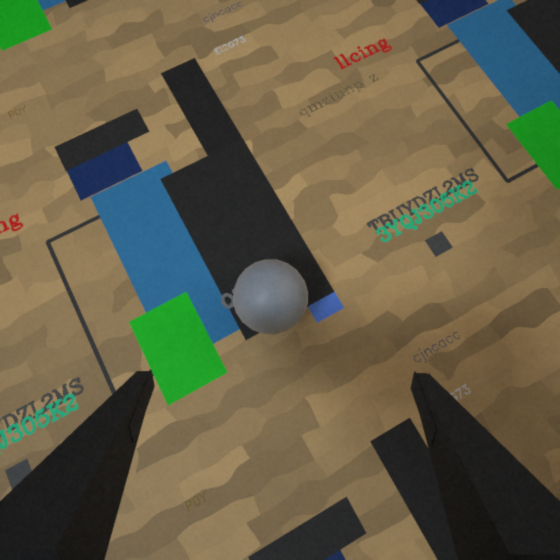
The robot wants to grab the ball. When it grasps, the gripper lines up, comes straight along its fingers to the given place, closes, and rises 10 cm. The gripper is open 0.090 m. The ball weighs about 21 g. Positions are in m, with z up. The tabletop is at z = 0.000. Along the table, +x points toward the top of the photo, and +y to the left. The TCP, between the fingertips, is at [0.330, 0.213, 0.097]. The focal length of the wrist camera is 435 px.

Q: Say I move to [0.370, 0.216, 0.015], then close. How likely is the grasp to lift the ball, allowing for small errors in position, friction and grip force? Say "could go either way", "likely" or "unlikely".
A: likely

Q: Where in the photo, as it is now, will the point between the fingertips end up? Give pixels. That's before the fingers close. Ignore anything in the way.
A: [276, 309]

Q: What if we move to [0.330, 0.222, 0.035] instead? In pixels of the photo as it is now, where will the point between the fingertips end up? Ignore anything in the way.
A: [264, 382]

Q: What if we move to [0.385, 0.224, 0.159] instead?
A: [235, 138]
